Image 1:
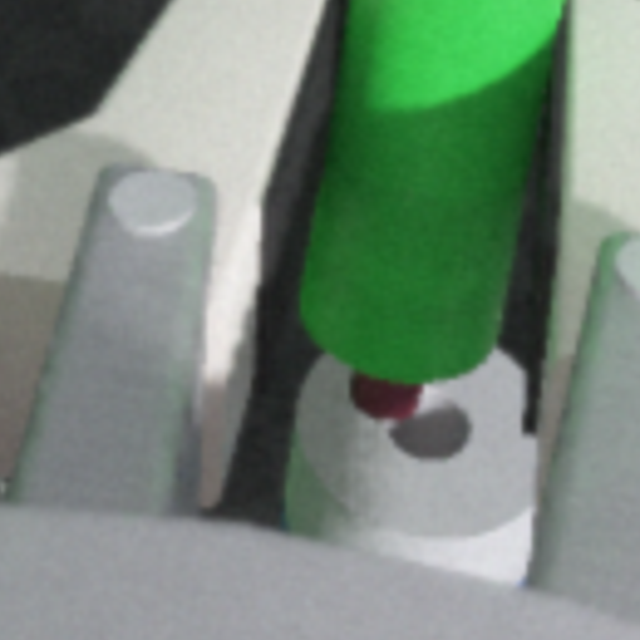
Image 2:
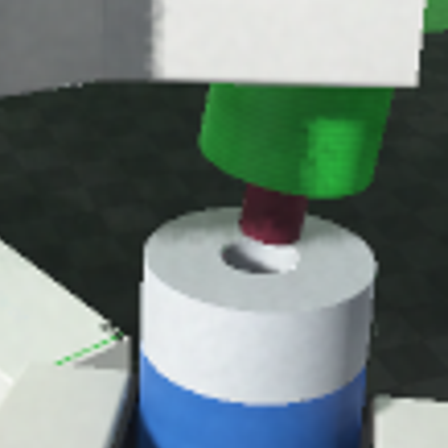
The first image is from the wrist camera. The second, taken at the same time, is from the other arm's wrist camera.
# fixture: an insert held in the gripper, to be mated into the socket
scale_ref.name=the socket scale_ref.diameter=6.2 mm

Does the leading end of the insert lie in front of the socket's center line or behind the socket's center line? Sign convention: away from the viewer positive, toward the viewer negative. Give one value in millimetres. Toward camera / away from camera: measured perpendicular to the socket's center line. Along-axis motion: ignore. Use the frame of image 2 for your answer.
4
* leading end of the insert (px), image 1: (384, 397)
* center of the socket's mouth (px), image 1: (427, 422)
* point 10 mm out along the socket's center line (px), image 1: (447, 314)
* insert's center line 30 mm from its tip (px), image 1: (451, 24)
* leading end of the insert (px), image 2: (269, 231)
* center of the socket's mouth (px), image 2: (259, 255)
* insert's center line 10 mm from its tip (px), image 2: (293, 123)
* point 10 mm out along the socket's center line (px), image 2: (267, 142)
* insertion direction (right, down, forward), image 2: [-0.05, 0.95, 0.31]
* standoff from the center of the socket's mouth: 1 mm
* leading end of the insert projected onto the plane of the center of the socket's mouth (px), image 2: (268, 237)
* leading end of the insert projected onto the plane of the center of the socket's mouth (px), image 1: (383, 402)
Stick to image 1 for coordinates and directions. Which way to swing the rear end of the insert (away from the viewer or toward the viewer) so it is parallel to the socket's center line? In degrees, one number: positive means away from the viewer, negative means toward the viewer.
-8
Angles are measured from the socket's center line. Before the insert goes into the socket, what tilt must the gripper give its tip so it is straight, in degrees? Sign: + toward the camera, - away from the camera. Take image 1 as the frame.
-8°
